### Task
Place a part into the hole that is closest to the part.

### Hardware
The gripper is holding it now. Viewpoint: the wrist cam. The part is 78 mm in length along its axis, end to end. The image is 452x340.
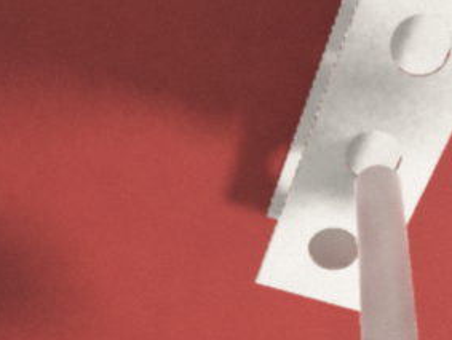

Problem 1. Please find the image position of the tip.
[377, 180]

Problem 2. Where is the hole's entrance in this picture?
[373, 157]

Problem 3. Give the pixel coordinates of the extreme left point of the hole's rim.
[345, 159]

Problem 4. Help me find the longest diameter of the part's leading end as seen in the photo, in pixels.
42 px

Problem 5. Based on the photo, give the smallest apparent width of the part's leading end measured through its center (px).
30 px

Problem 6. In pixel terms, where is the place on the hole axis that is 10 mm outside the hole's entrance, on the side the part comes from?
[375, 176]

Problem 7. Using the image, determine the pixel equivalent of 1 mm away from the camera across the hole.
3.9

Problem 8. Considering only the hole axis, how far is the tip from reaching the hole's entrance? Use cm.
0.8 cm

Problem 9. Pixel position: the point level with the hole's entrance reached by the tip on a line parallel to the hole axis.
[376, 163]

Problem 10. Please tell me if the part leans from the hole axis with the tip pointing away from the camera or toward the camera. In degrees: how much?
Toward, 16.0 deg

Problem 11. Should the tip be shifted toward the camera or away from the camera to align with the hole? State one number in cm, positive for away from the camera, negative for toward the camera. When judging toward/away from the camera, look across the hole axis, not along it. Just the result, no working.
-0.2

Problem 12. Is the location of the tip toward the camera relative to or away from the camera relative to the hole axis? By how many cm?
Away, 0.2 cm
